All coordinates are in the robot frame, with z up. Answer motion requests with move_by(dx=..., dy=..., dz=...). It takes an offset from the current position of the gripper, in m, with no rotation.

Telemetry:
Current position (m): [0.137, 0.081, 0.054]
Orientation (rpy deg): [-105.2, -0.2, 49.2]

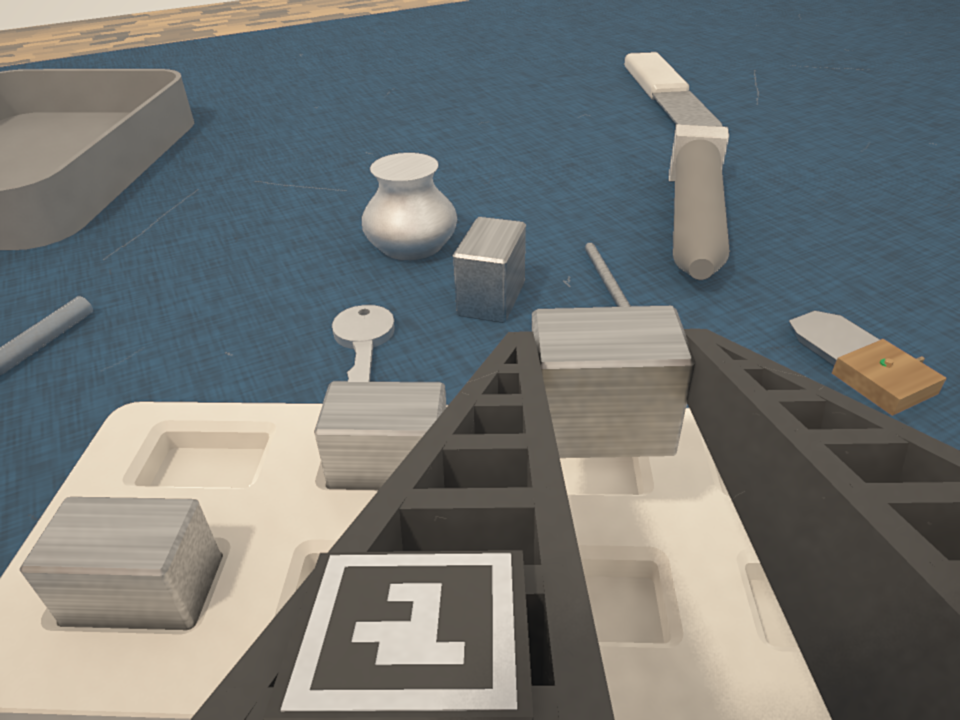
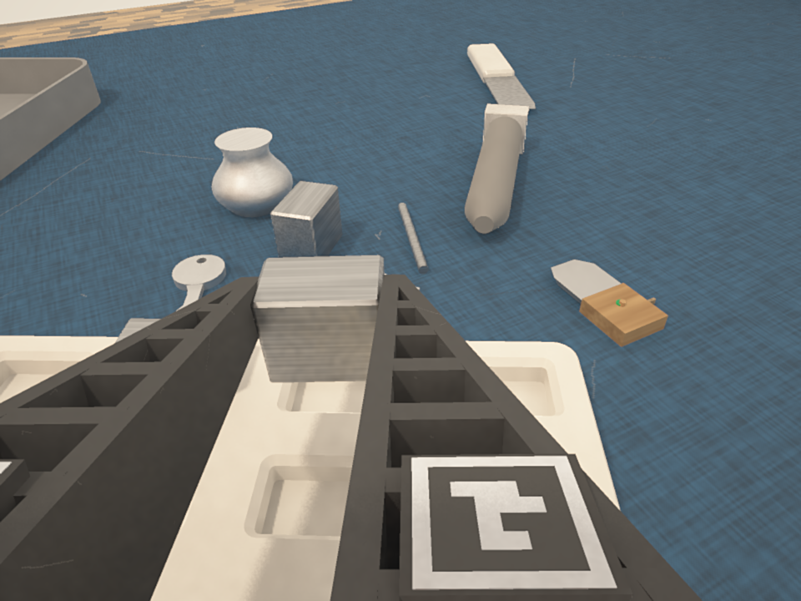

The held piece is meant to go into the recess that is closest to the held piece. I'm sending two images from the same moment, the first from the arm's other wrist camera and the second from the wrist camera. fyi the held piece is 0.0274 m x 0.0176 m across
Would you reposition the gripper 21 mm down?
move_by(dx=0.000, dy=0.000, dz=-0.021)
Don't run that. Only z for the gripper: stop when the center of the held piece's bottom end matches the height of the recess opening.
move_by(dx=0.000, dy=0.000, dz=-0.022)
